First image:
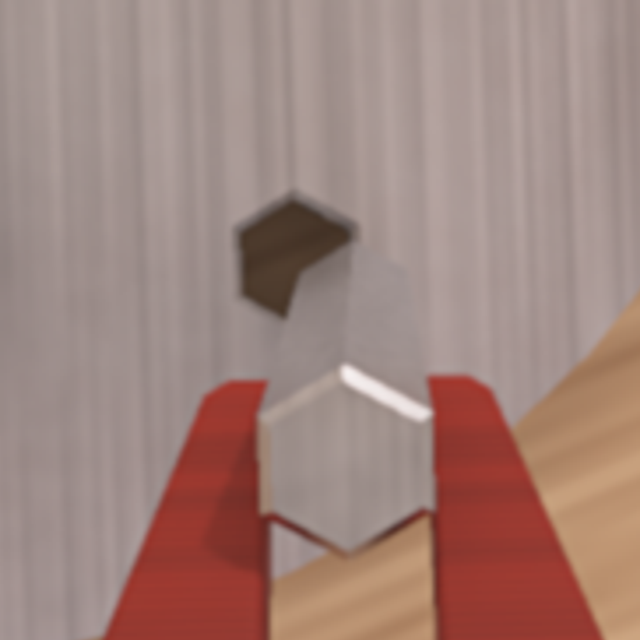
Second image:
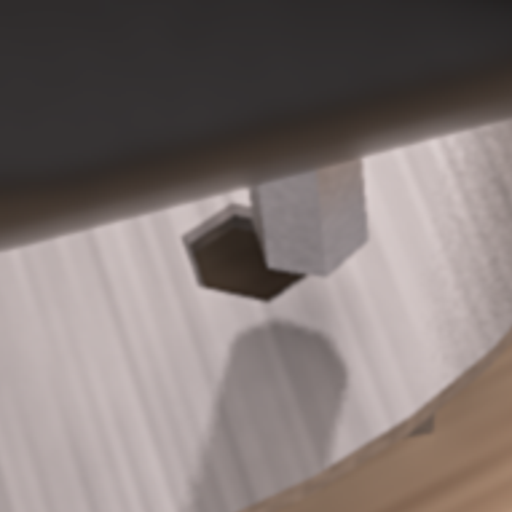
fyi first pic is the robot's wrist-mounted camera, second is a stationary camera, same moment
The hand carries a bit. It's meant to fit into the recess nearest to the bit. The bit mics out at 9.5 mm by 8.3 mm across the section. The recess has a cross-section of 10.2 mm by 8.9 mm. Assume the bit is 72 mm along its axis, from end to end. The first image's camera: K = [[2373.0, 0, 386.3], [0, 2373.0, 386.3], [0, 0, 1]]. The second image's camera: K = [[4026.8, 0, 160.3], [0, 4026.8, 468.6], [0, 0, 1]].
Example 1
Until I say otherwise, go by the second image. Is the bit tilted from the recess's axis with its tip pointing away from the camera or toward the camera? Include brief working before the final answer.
Tip at (310, 234)
10 mm back along its center line: (303, 160)
If it were straight, that would be at (318, 142)
The difference has a component of 16.5 px toward the camera
At about 8.93 px/mm, that's 16.5 / 8.93 = 1.8 mm
Its back end leans asin(1.8 / 10) = 10° that way, so its tip points away from the camera
Final answer: away
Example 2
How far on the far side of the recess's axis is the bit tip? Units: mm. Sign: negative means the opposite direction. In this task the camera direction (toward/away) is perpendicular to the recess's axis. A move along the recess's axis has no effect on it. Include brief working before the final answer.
Tip at (310, 234), recess at (250, 252)
Gap along the axis ≈ 4.5 mm
Pushed straight in, it lands at (307, 274)
Its miss has a component of 18.1 px toward the camera
Scale that way ≈ 8.83 px/mm
Offset = 18.1 / 8.83 = 2.0 mm
Final answer: -2.0
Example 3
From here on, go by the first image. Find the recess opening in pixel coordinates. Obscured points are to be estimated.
(297, 262)
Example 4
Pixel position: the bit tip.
(355, 301)
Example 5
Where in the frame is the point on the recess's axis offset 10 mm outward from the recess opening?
(313, 254)
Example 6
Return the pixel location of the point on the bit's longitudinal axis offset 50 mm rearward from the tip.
(349, 398)
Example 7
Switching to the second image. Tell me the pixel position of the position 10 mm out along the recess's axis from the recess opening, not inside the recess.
(256, 162)
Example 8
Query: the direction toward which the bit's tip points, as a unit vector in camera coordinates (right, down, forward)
[0.09, 0.52, 0.85]
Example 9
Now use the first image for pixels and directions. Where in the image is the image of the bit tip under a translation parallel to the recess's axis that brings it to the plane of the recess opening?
(347, 303)
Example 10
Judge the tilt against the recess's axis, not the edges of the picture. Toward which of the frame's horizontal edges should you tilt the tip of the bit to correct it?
Toward the bottom edge
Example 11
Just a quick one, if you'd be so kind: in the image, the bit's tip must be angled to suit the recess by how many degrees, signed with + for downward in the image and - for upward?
+9°
